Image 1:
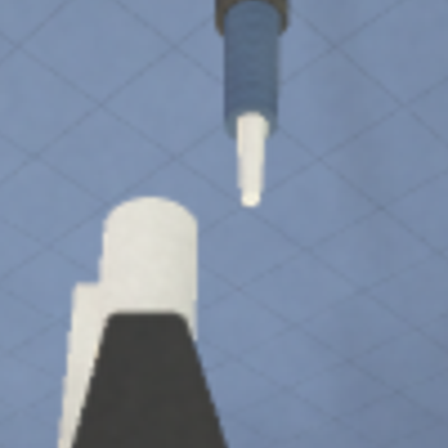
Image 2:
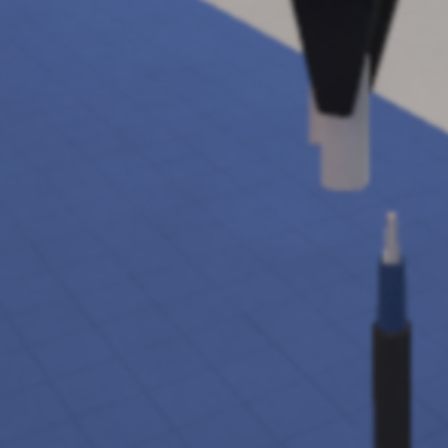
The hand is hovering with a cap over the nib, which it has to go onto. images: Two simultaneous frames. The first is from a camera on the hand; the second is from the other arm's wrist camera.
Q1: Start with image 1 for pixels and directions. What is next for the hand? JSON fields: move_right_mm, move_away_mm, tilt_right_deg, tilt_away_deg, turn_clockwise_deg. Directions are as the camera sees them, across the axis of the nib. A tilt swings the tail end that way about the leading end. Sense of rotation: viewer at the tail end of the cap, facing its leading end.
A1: {"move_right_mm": 10.4, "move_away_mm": 1.6, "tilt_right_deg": 0, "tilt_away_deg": 4, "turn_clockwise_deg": 0}
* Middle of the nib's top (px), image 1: x=250, y=199
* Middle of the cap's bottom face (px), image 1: x=151, y=229
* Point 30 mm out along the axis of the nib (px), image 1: x=249, y=441
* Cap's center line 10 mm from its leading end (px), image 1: x=146, y=302
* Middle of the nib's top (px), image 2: x=391, y=215
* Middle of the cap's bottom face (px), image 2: x=344, y=183
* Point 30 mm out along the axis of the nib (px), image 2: x=391, y=82
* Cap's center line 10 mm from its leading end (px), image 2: x=344, y=139
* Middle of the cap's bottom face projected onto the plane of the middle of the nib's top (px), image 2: x=345, y=207
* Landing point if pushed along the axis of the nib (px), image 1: x=153, y=188
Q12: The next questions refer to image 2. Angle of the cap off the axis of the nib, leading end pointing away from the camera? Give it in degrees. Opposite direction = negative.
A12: -4
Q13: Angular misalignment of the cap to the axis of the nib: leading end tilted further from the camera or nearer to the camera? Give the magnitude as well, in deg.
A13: 4 degrees nearer
